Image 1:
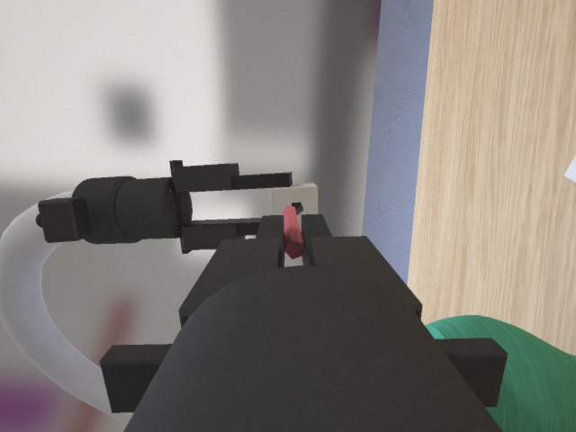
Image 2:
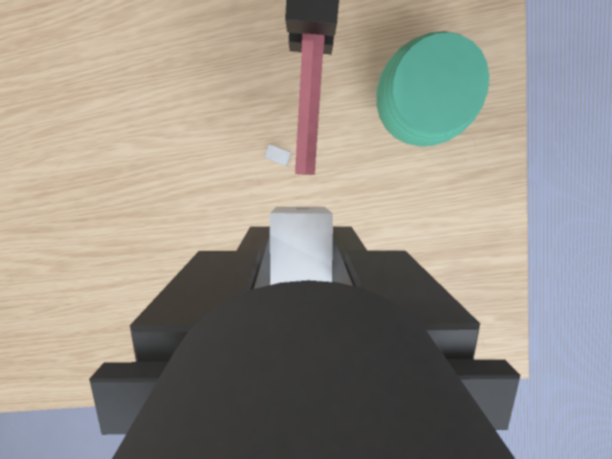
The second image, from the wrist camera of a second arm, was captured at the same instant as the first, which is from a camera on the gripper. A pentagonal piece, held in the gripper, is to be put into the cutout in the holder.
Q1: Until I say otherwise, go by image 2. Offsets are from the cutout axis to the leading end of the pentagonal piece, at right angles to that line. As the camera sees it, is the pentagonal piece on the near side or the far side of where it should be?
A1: the near side
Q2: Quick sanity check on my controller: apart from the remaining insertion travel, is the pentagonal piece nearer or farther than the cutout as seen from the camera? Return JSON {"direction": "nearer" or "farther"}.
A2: {"direction": "nearer"}
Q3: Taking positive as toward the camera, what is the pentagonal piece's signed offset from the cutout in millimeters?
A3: +6.0 mm
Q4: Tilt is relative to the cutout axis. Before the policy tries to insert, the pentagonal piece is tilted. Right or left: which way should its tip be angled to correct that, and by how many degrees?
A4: Right, 3 degrees
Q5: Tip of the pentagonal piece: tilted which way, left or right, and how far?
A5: 3° to the left
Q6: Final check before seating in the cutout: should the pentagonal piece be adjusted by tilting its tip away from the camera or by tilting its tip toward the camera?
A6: It should be adjusted by tilting its tip 2° away from the camera.
